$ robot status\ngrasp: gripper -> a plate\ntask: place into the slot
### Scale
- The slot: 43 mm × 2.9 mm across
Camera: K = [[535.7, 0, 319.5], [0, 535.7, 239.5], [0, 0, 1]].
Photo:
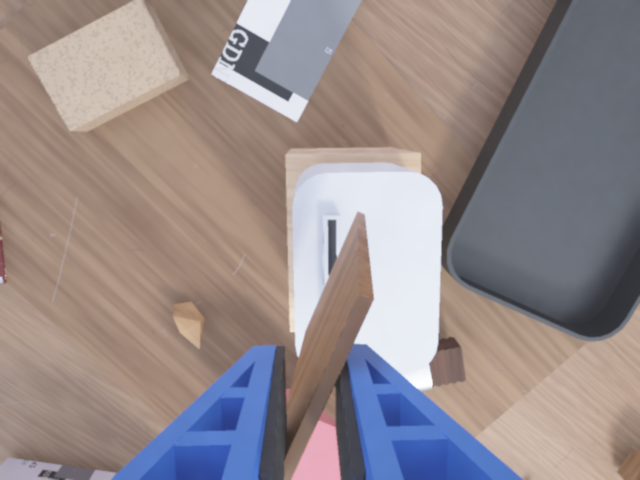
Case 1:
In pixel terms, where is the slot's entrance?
(332, 283)
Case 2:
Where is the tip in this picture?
(334, 273)
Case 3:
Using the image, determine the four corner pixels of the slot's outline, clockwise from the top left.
(327, 219), (336, 219), (337, 343), (328, 344)
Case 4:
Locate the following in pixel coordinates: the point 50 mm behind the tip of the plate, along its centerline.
(325, 331)
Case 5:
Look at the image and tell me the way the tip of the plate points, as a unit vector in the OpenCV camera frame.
[0.07, -0.20, 0.98]
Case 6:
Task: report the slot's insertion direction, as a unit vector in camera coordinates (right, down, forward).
[-0.03, -0.20, 0.98]
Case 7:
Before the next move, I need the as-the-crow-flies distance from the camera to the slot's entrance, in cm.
17.9 cm
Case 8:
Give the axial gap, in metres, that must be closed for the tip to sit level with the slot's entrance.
0.0077 m
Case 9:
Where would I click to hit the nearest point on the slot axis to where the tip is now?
(333, 289)
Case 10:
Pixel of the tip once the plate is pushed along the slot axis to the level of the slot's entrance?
(333, 267)
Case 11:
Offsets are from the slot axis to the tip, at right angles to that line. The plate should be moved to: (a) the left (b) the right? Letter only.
a
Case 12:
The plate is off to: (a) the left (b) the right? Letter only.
b
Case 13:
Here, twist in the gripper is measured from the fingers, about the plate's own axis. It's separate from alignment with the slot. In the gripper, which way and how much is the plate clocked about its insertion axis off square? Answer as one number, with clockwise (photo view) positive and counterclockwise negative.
23°
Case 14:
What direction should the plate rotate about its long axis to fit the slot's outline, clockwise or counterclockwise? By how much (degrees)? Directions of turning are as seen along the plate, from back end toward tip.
Counterclockwise, 23°
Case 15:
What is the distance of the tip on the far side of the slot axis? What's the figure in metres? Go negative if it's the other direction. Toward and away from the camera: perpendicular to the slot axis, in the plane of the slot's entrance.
-0.0052
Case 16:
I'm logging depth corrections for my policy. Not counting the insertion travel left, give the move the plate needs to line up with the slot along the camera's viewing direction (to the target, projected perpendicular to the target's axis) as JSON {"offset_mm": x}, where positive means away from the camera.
{"offset_mm": 5.2}
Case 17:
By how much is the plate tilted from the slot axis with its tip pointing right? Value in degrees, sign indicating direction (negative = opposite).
5
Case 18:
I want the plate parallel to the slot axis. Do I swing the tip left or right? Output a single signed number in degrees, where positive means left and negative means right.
5
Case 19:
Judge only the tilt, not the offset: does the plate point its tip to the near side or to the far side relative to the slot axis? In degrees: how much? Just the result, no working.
Far side, 1°
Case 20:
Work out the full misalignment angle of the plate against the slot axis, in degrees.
5°
